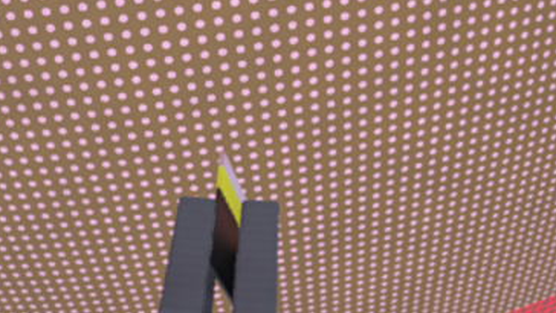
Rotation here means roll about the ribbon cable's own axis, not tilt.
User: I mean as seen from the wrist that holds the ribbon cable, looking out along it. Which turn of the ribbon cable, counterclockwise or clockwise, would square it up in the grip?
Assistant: clockwise
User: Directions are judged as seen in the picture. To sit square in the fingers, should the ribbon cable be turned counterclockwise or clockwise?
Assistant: clockwise
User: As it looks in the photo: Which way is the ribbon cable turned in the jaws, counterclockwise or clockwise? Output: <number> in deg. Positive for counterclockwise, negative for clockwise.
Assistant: 17.8
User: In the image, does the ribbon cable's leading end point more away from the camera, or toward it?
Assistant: away
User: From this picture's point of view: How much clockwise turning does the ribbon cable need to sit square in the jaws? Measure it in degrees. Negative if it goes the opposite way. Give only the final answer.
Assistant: 17.8
